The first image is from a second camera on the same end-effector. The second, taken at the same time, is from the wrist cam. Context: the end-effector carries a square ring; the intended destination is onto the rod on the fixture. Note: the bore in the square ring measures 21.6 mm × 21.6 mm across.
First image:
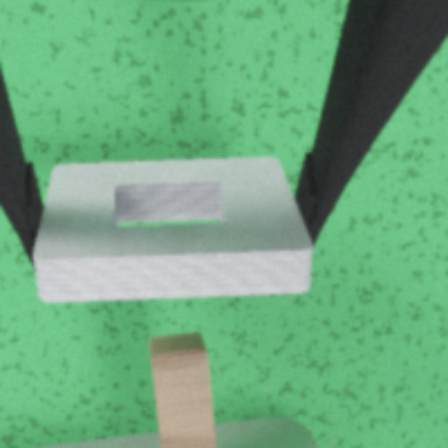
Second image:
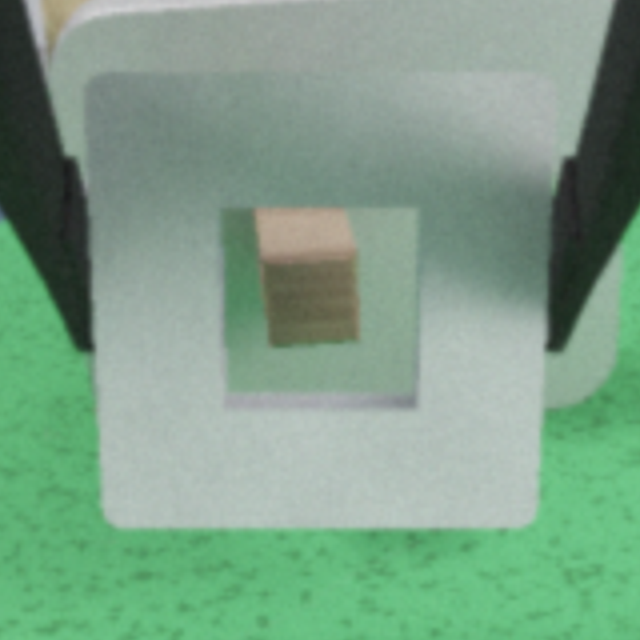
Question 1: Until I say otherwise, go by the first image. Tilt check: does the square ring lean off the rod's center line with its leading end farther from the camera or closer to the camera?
Farther

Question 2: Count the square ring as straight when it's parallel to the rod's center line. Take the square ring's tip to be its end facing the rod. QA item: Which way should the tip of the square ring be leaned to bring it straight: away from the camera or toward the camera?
The tip should be leaned 9° toward the camera.

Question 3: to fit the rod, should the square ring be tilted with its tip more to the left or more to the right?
right

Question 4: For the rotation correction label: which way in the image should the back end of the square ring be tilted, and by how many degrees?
Left, 4°

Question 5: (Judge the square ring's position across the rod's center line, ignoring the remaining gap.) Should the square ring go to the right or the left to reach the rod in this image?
The left

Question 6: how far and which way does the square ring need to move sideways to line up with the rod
0.8 mm left

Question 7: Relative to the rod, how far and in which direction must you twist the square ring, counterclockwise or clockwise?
Twist it 4° counterclockwise.

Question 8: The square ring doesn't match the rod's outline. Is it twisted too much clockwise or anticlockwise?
clockwise

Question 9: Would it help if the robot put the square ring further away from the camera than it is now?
Yes

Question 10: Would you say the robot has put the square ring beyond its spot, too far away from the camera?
No

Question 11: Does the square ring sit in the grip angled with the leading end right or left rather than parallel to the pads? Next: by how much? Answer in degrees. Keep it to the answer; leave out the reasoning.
0°
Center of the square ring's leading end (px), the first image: (170, 241)
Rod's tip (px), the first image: (176, 342)
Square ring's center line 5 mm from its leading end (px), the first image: (169, 218)
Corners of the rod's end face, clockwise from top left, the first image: (151, 337), (197, 331), (203, 348), (154, 354)
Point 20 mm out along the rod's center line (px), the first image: (167, 254)
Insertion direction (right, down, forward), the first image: [0.10, 0.90, 0.43]
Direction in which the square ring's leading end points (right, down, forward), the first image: [0.02, 0.82, 0.57]
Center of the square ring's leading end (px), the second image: (319, 300)
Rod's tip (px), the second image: (312, 302)
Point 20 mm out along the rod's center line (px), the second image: (324, 354)
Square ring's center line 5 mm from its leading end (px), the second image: (319, 307)
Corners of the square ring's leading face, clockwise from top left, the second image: (93, 71), (546, 71), (526, 508), (113, 508)
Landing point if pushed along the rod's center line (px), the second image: (306, 240)
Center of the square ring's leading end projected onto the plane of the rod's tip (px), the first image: (181, 356)

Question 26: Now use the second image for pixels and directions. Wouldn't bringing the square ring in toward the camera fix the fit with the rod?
No

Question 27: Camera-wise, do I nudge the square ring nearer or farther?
farther
